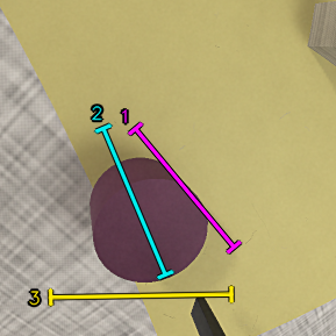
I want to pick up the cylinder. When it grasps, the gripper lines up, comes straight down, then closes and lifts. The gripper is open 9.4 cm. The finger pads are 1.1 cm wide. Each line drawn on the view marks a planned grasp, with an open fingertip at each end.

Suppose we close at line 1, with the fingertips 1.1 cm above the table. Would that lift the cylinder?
No
